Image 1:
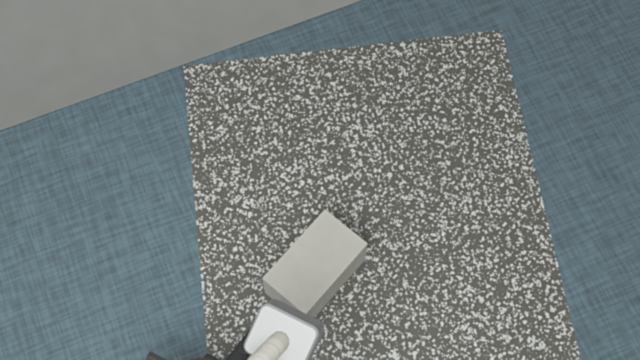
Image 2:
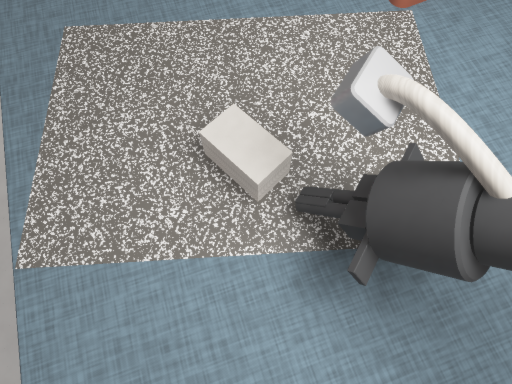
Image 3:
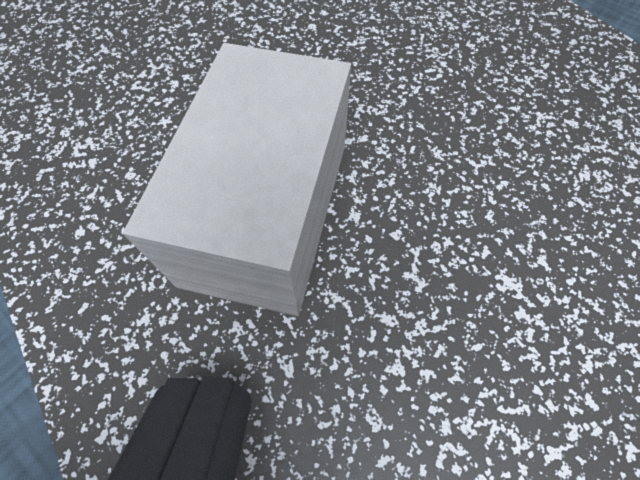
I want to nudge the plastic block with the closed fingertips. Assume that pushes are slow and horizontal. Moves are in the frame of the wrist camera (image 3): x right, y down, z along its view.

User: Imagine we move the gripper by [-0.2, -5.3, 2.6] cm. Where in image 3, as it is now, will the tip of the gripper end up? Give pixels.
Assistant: [219, 213]

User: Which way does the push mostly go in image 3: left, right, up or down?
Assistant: up

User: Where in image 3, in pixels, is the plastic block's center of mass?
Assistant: [260, 179]

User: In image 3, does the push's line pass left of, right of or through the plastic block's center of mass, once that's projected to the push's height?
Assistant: Left of it

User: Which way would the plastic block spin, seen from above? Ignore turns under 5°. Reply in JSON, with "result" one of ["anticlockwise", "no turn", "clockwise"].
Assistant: {"result": "clockwise"}
